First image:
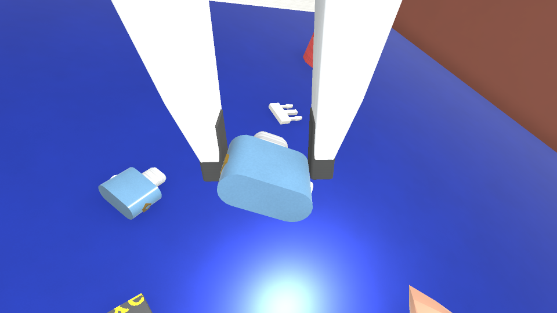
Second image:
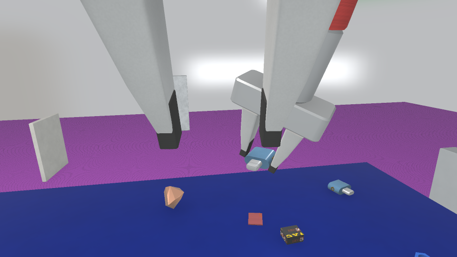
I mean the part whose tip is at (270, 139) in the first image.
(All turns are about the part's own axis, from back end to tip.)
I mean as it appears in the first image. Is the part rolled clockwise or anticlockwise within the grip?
Clockwise
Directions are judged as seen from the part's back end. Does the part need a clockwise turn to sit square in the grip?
No
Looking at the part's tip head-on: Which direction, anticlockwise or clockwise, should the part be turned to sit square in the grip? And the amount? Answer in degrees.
Clockwise, 22°
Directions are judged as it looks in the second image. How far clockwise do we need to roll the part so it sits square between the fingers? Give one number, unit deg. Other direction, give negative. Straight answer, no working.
+22
